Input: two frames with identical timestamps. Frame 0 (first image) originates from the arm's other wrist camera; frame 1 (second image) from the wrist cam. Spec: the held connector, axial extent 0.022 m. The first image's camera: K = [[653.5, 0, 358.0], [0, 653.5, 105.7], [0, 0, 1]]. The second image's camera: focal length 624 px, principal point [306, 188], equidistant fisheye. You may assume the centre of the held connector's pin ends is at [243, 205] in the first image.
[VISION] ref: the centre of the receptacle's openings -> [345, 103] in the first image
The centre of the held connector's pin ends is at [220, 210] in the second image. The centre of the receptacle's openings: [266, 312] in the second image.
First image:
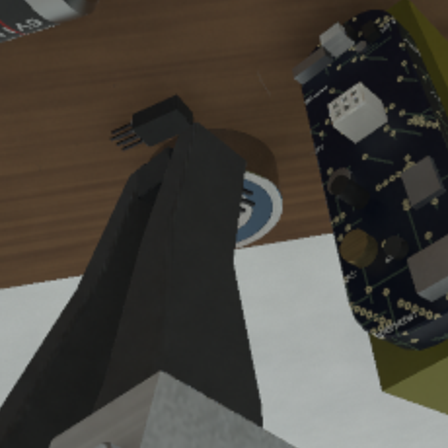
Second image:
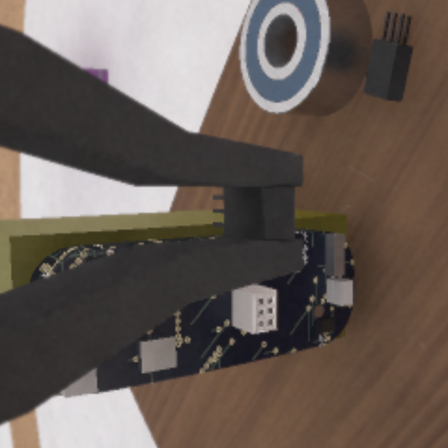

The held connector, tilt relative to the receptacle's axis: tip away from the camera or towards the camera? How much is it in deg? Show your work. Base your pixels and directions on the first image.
Tip at [243, 205]
20 mm back along its center line: [162, 176]
If it were straight, that would be at [165, 162]
The difference has a component of 4.3 px towards the camera
At about 2.86 px/mm, that's 4.3 / 2.86 = 1.5 mm
Its rear end leans asin(1.5 / 20) = 4° that way, so its tip points away from the camera
Answer: 4° away

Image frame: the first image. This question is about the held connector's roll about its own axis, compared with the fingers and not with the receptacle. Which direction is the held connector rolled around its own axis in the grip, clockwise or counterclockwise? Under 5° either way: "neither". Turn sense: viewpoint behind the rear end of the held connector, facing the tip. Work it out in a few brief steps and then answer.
Across its tip, its midline runs from [242, 198] to [244, 212]
Square in the fingers, that would run from [242, 198] to [244, 212]
So it's rolled about 0°
Answer: neither
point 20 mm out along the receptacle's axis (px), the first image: [283, 53]
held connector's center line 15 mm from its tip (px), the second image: [257, 212]
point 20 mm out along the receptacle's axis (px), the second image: [326, 331]
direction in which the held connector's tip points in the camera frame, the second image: [-0.54, 0.01, 0.84]
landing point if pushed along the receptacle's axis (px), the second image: [198, 207]
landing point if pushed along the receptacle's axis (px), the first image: [272, 221]

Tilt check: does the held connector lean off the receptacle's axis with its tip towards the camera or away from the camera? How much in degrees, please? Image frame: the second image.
7° away

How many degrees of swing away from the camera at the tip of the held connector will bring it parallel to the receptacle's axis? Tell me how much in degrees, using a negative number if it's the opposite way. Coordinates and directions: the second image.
-7

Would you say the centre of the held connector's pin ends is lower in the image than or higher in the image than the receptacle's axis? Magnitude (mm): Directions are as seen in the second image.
18.0 mm higher
